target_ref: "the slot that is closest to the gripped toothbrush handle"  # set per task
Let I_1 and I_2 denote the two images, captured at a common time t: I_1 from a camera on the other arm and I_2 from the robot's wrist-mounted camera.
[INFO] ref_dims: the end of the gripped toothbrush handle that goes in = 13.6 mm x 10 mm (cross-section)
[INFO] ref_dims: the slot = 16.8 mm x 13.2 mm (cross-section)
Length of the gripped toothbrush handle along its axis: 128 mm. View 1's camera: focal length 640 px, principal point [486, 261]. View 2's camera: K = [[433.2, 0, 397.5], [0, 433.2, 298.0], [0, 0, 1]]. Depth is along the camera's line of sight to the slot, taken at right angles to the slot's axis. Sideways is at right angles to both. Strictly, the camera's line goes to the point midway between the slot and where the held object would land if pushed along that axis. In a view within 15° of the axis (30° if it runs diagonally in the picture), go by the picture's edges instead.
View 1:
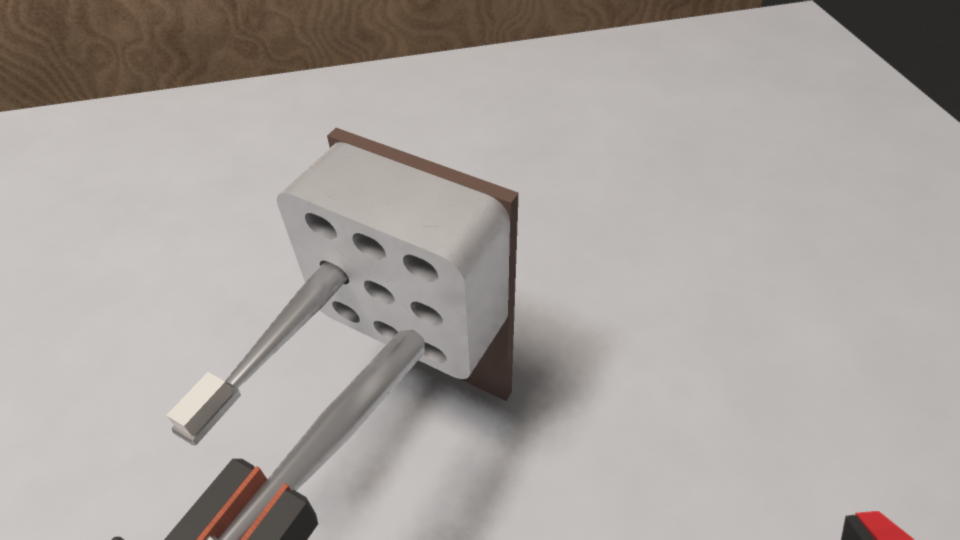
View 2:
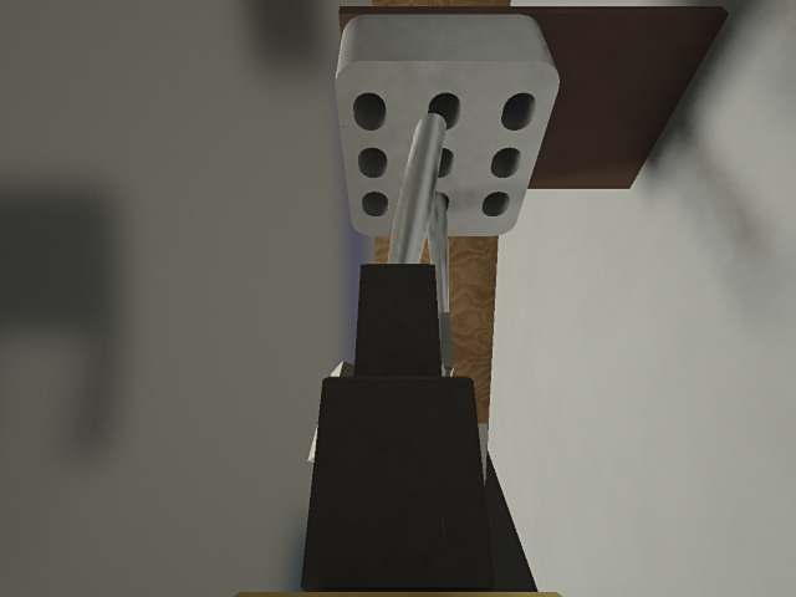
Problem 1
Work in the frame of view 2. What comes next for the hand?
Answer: Tilt the gripped toothbrush handle's rear end 10° right, pivoting on its leading end. Roll it 25° counterclockwise, as seen from its rear end. Move the gripped toothbrush handle 5 mm right and 6 mm to the far side. Then push it straight in.
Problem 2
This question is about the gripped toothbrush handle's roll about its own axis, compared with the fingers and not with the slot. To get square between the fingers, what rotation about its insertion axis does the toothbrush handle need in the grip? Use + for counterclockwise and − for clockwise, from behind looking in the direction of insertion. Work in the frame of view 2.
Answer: 25°
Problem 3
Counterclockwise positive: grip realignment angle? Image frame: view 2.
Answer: +25°
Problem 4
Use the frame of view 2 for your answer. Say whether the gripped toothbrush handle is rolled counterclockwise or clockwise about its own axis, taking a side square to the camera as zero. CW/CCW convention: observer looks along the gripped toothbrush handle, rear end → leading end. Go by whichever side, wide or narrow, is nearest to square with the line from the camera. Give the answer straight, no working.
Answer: clockwise
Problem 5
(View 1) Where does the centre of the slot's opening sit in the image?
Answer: [426, 313]
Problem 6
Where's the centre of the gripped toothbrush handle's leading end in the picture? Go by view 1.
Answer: [416, 337]
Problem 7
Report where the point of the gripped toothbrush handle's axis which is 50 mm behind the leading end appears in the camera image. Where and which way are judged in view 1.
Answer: [337, 423]
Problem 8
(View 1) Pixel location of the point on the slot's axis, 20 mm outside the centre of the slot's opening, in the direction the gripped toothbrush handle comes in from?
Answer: [401, 347]
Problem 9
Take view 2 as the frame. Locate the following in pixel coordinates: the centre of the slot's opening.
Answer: [444, 112]
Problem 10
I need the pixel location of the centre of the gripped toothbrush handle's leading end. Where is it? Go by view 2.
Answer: [431, 122]
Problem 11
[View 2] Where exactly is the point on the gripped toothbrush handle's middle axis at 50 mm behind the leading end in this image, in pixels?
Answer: [412, 218]
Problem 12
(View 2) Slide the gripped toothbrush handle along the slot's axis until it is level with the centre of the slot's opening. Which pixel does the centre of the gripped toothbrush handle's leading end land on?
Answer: [429, 99]
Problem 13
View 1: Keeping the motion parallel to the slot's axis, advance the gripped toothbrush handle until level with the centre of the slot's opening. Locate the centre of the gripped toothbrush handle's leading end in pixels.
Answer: [436, 310]
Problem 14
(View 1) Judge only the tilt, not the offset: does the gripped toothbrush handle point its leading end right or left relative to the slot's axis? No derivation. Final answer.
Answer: right
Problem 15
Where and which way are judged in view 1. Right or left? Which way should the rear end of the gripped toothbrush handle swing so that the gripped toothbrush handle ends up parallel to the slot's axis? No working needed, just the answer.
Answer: right
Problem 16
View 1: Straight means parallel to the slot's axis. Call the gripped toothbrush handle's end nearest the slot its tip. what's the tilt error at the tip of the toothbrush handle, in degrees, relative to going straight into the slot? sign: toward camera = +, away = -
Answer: -8°
